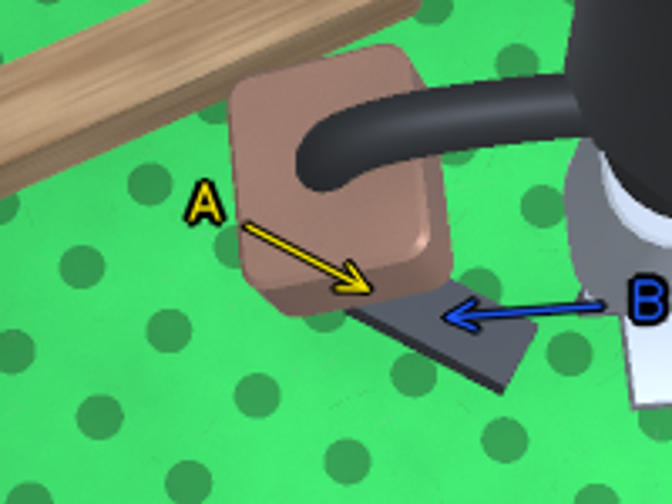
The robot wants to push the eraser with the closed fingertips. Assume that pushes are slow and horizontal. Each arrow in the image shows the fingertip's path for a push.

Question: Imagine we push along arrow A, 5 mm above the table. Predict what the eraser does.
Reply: It slides along with almost no turn.
